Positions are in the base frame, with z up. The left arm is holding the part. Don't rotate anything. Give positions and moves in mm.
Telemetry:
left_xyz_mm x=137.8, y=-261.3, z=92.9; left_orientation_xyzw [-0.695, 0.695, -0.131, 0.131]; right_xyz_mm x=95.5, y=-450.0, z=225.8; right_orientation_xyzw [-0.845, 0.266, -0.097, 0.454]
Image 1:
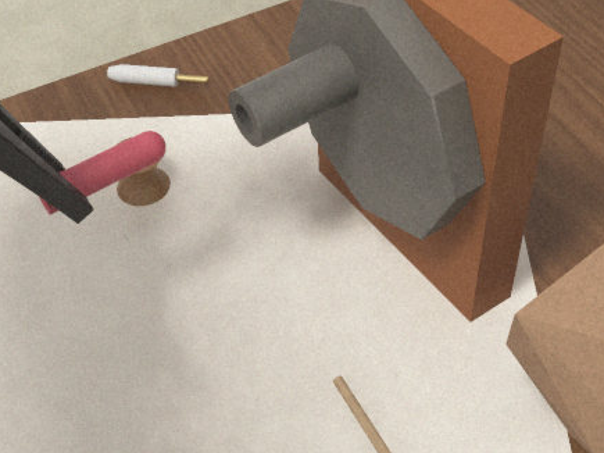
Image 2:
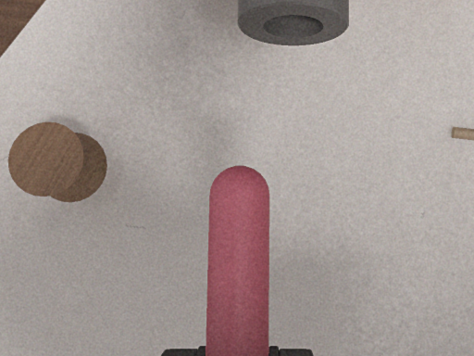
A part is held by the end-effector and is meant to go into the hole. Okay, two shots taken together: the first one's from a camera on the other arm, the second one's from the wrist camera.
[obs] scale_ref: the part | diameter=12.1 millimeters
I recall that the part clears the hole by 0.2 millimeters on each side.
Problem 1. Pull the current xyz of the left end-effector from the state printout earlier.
x=137.8, y=-261.3, z=92.9
